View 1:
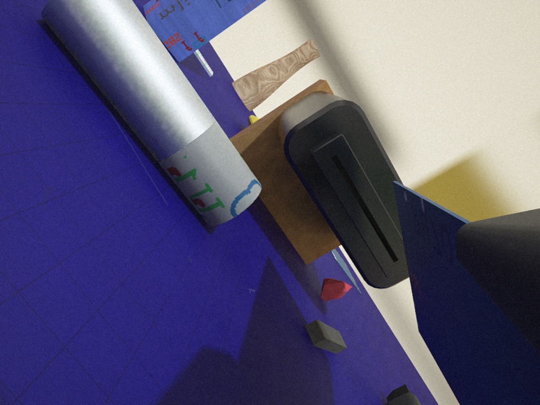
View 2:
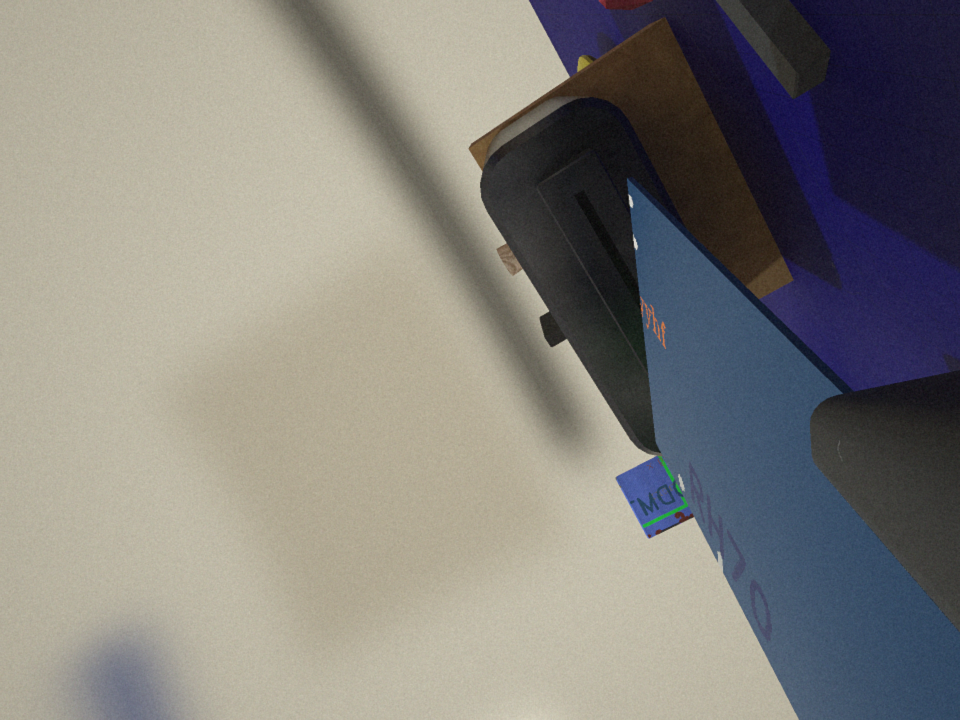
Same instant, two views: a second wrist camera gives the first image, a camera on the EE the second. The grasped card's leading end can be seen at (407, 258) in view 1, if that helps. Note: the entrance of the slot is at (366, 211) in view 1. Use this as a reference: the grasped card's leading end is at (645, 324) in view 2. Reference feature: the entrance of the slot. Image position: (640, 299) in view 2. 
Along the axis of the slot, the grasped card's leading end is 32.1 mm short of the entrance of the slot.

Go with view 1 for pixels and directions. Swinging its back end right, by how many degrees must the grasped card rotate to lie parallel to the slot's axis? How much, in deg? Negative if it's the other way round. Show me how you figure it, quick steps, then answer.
Tip at (407, 258)
50 mm back along its center line: (468, 334)
If it were straight, that would be at (492, 367)
The difference has a component of 28.1 px left
At about 4.61 px/mm, that's 28.1 / 4.61 = 6.1 mm
Its back end leans asin(6.1 / 50) = 7° that way, so its tip points right
Answer: 7
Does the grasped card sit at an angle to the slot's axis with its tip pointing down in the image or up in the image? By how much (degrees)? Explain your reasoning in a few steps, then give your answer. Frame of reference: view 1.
Tip at (407, 258)
50 mm back along its center line: (468, 334)
If it were straight, that would be at (492, 367)
The difference has a component of 30.9 px up in the image
At about 3.9 px/mm, that's 30.9 / 3.9 = 7.9 mm
Its back end leans asin(7.9 / 50) = 9° that way, so its tip points down in the image
Answer: 9° down
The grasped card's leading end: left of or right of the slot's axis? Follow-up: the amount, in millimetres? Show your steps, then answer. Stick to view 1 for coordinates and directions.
Tip at (407, 258), slot at (366, 211)
Gap along the axis ≈ 32.1 mm
Pushed straight in, it lands at (379, 222)
Its miss has a component of 13.5 px right
Scale that way ≈ 2.39 px/mm
Offset = 13.5 / 2.39 = 5.6 mm
Answer: 5.6 mm right
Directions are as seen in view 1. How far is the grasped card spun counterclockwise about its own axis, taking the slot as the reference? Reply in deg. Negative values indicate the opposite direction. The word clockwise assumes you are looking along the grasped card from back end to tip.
-20
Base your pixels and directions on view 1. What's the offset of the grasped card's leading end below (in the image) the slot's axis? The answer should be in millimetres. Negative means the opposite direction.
4.8
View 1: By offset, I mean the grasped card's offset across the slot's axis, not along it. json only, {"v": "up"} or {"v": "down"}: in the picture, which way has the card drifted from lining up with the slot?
{"v": "down"}
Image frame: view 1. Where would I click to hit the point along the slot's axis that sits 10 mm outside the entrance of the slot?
(373, 220)
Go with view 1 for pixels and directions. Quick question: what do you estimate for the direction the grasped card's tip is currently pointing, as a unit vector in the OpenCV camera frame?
[0.09, -0.18, 0.98]
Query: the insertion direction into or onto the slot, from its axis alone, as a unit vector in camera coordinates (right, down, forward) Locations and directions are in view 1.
[-0.03, -0.33, 0.94]
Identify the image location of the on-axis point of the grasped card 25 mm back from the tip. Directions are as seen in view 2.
(697, 404)
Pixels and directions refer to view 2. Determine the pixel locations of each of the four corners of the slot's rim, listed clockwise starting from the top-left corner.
(574, 196), (583, 190), (699, 392), (690, 397)
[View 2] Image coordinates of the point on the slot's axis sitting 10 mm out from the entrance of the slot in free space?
(649, 313)
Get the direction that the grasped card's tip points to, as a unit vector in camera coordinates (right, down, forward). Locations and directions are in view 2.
[-0.09, -0.51, 0.86]
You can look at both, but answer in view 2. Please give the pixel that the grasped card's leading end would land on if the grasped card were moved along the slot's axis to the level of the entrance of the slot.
(616, 278)
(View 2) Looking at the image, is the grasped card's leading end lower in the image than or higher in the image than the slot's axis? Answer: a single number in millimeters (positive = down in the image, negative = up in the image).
-4.8
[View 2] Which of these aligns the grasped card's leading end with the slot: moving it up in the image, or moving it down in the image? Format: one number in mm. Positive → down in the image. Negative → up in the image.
4.8
